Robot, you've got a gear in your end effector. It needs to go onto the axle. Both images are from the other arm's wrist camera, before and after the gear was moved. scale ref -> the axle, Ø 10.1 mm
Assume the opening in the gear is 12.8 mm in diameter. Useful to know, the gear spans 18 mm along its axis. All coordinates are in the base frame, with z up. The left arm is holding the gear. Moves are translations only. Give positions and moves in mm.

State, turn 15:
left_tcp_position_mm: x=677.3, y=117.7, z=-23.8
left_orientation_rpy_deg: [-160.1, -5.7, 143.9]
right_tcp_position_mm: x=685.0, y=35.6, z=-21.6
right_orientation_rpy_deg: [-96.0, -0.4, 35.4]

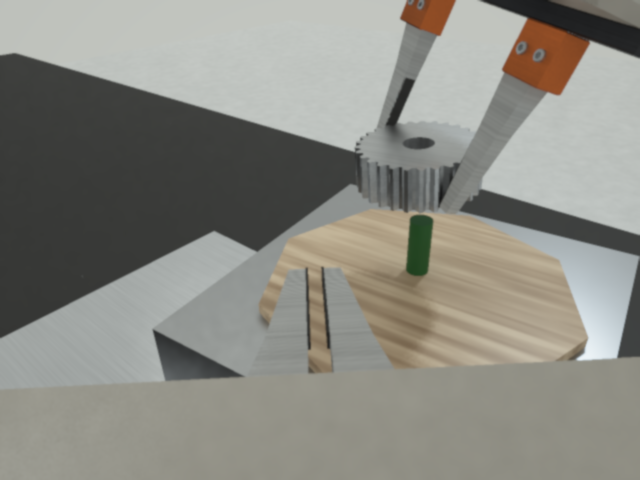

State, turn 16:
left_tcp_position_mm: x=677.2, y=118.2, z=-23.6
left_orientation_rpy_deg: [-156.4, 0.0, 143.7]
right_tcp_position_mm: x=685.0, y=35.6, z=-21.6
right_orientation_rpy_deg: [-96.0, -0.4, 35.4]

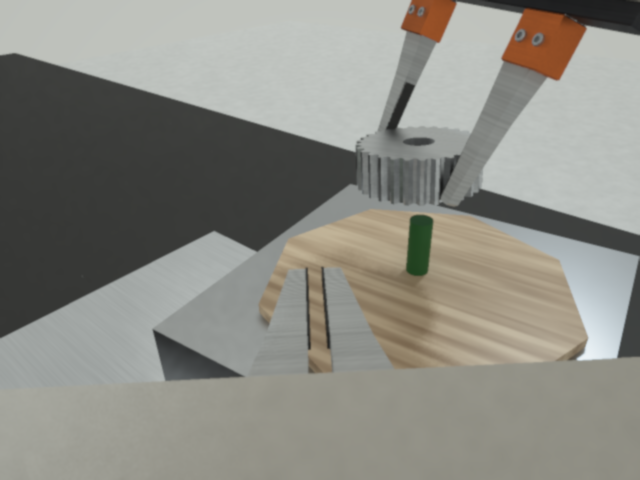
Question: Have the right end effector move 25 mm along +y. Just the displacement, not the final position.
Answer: x=0.0, y=25.0, z=0.0
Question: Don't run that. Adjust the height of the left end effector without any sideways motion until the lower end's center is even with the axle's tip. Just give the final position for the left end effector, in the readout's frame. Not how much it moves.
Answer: x=677.2, y=118.2, z=-39.5
